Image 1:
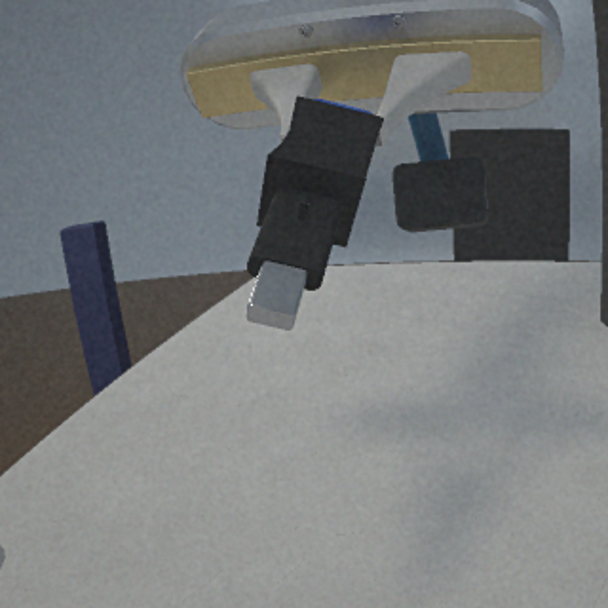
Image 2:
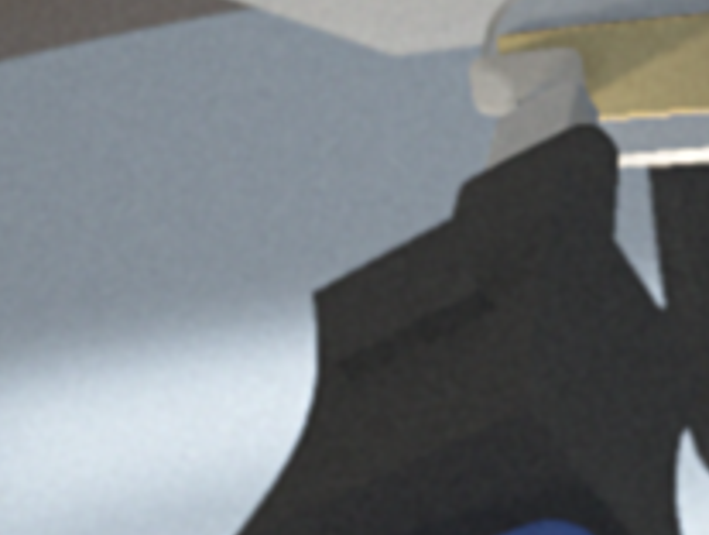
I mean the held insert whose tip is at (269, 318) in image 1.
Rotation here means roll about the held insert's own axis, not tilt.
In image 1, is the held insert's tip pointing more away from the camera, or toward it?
toward

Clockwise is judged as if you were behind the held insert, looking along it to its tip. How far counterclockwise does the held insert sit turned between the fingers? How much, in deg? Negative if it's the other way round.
23.1

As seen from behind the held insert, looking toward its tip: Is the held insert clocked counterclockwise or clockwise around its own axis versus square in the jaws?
counterclockwise

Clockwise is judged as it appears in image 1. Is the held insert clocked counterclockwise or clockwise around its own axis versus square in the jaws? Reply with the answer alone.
clockwise

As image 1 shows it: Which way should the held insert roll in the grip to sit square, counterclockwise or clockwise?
counterclockwise
